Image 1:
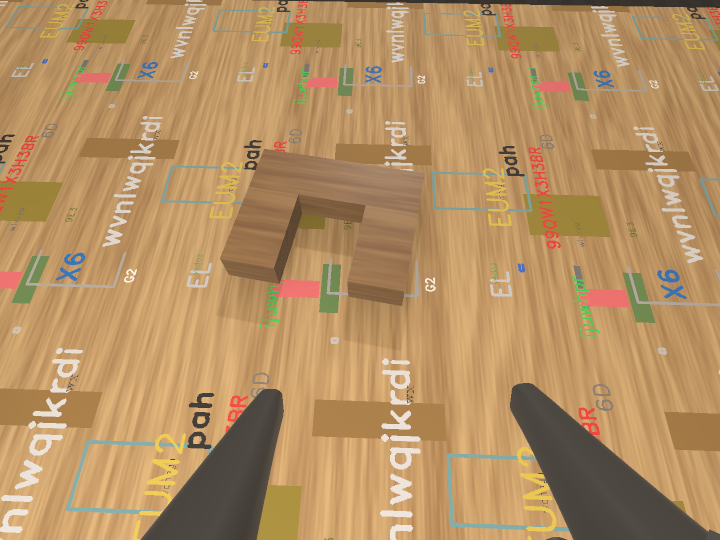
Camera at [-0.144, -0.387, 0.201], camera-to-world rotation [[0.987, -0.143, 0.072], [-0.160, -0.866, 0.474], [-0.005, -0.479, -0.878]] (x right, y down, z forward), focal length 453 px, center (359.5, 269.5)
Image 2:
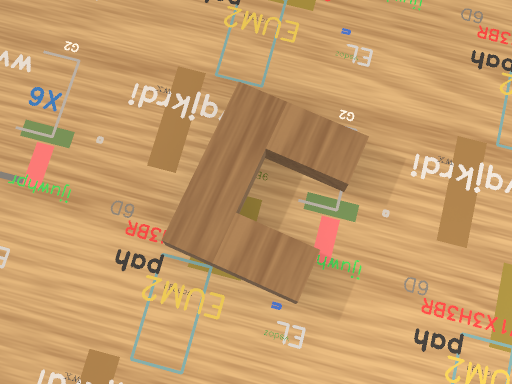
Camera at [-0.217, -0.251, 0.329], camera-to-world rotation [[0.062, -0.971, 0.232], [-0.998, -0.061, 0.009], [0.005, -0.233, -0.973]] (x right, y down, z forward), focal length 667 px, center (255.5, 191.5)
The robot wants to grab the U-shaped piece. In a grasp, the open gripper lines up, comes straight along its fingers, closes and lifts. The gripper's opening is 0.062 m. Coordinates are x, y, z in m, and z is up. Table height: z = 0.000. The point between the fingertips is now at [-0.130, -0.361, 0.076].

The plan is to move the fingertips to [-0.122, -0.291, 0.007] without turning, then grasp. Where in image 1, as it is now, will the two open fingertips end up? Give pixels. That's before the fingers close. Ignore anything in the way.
[309, 284] and [438, 281]

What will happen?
It's held firmly, and lifts cleanly.
